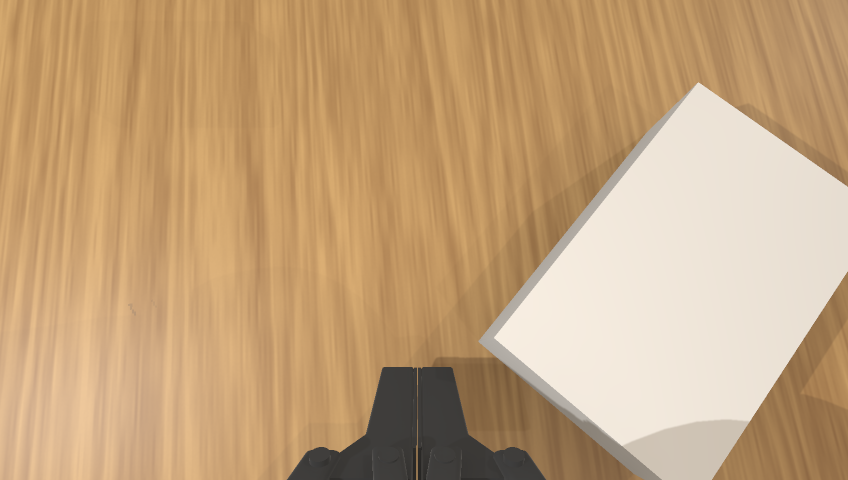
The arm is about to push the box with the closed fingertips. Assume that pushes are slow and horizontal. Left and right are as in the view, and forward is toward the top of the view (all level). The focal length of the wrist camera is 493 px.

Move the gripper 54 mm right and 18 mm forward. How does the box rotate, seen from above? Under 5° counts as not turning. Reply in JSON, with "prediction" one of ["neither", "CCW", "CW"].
{"prediction": "neither"}

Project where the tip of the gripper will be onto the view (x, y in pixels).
(590, 333)
